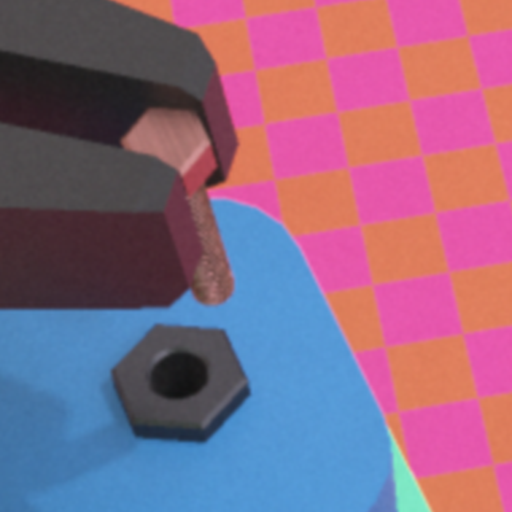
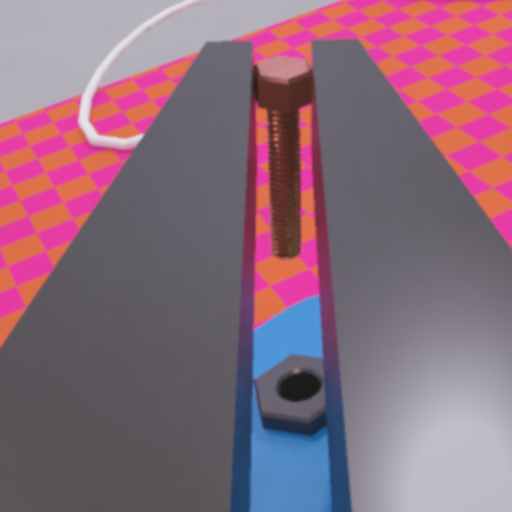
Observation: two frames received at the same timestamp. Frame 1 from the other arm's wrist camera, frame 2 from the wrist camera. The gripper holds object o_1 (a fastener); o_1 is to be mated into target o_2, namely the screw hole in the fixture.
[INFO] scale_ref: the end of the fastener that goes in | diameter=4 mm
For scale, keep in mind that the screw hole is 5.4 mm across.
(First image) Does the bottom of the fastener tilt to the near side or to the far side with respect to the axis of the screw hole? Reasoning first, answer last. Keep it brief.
Bottom at [213, 287]
20 mm back along its center line: [175, 172]
If it were straight, that would be at [187, 140]
The difference has a component of 26.9 px to the near side
At about 9.34 px/mm, that's 26.9 / 9.34 = 2.9 mm
Its back end leans asin(2.9 / 20) = 8° that way, so its bottom points to the far side
Answer: far side
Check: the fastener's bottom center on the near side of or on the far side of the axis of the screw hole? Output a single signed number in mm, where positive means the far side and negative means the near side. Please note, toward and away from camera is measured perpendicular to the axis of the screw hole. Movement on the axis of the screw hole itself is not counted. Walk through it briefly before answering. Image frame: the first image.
The first image: bottom at [213, 287], screw hole at [178, 373]
The second image: bottom at [286, 251], screw hole at [299, 384]
Let g be the gap along the axis, d the offset away from the first image's camera, and s the offset to the right in the first image
s ≈ 4.5 mm
In the first image it looks 6.7 mm out along the axis: 0.59 g + 0.81 d - 0.01 s = 6.7
In the second image it looks 16.1 mm out along the axis: 0.74 g - 0.22 d + 0.63 s = 16.1
Solving: g = 16.8 mm, d = -3.9 mm
Answer: -3.9
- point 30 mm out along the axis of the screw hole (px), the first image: [138, 168]
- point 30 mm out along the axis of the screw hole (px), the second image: [254, 188]
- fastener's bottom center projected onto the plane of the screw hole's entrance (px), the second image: [308, 353]
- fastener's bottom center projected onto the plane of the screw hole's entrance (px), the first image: [232, 396]
